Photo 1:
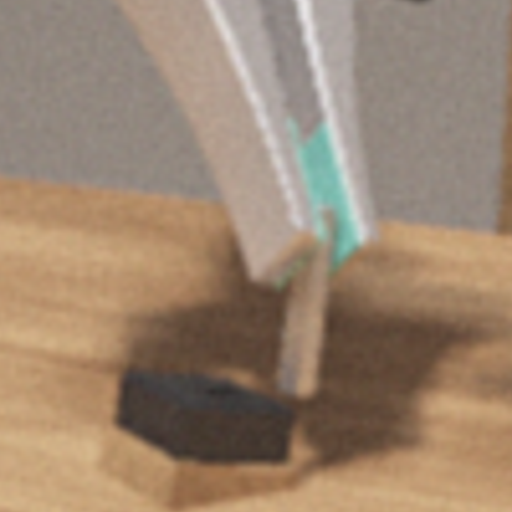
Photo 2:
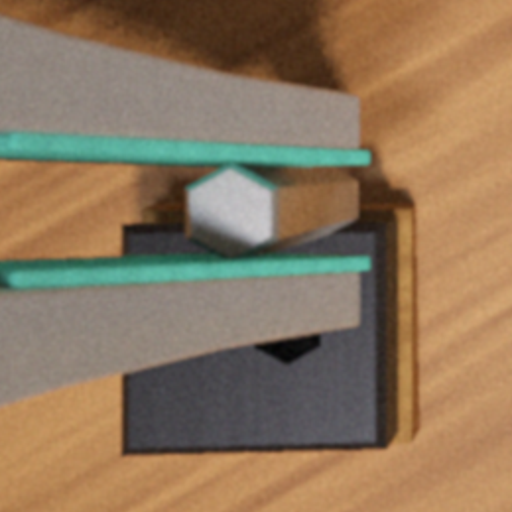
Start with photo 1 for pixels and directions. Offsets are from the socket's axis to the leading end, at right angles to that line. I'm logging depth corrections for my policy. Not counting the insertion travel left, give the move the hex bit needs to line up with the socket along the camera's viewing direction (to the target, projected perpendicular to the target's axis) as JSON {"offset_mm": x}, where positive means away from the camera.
{"offset_mm": -3}

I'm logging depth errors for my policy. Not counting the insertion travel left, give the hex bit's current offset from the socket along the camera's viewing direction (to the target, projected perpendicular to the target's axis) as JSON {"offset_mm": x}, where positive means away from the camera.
{"offset_mm": 3}

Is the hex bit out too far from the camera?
Yes

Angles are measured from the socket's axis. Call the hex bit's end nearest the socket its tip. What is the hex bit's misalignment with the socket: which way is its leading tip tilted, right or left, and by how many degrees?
Right, 2 degrees

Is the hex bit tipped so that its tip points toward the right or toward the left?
Its tip points toward the right.

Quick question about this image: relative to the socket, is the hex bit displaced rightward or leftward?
It's displaced rightward.

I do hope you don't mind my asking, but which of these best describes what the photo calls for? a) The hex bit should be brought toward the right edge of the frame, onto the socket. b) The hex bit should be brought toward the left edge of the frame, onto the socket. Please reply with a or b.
b
